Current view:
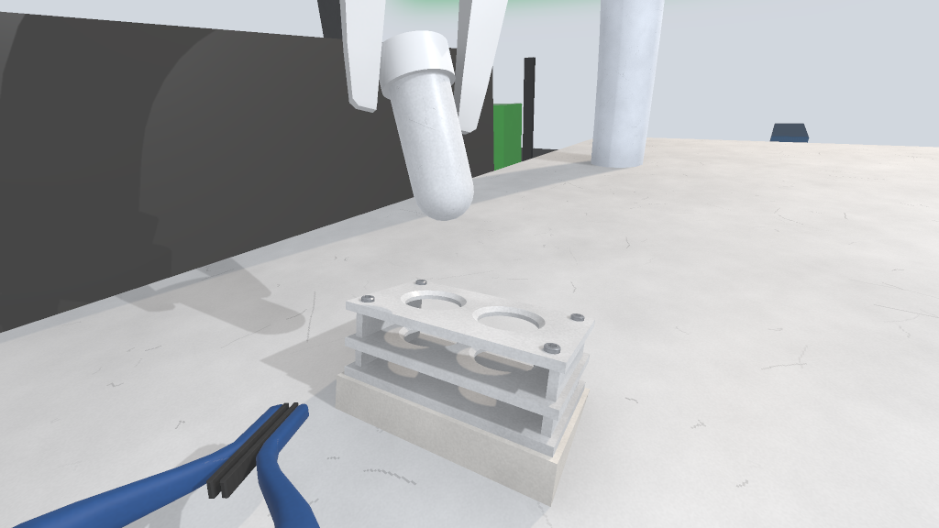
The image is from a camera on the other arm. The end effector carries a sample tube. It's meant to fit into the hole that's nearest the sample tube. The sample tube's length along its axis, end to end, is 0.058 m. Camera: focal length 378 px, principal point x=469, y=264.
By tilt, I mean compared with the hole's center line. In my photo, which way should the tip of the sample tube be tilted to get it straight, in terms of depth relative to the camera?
Away from the camera
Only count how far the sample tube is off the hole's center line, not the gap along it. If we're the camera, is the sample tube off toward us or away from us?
toward us
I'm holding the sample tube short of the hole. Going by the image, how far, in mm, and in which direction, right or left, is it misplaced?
4.1 mm, right
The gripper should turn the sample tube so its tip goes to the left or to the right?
So the tip goes to the left.
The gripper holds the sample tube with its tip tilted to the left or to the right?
The tip is tilted to the right.
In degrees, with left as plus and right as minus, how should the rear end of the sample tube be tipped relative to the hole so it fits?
-17°
